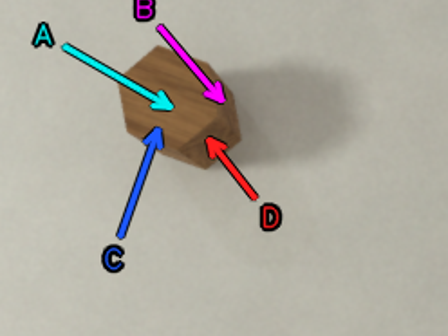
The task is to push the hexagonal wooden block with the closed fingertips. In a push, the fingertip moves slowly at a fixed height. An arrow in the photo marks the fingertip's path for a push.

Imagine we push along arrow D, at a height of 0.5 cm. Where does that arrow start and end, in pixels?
From (254, 197) to (209, 140)

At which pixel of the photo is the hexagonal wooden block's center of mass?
(183, 111)

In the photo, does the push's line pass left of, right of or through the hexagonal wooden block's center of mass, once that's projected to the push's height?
Through it

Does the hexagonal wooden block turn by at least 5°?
No.
